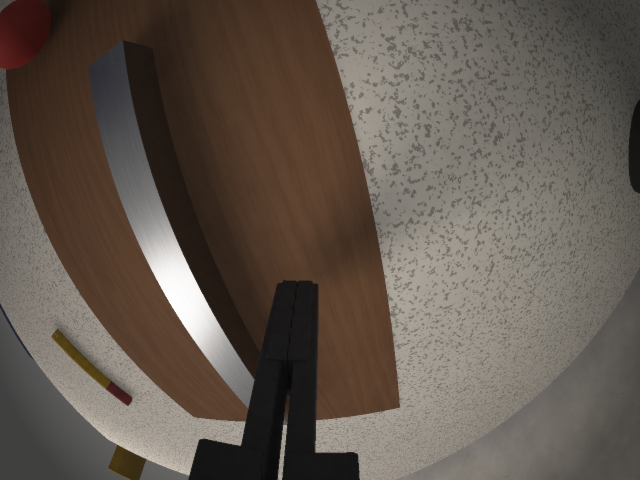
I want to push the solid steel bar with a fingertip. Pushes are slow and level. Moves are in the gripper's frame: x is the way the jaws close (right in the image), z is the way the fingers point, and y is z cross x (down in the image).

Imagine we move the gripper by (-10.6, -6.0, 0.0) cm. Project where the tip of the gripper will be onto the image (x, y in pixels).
(96, 194)

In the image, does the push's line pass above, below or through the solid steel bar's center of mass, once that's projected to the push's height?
Above it

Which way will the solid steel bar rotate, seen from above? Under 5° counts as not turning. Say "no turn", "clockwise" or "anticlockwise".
anticlockwise
